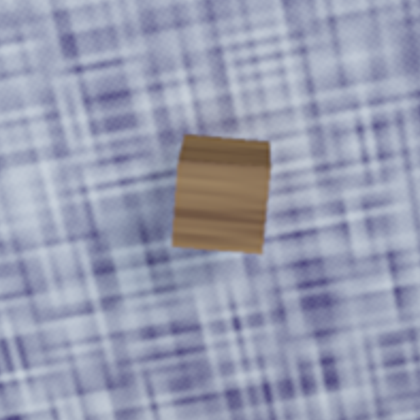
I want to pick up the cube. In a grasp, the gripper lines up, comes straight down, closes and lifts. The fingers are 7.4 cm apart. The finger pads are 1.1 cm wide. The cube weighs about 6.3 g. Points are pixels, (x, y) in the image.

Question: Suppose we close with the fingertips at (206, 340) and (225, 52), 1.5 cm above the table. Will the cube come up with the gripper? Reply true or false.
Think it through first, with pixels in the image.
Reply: Way in: clear.
The fingers overlap it by 0.7 cm from their tips.
Width at the pads: 2.1 cm
Once gripped, the pads press on it head-on.
Weight: about 6.3 g
Center of mass: (222, 192), 0.1 cm horizontally from the middle of where it's gripped
The pads can hold that.
Answer: true
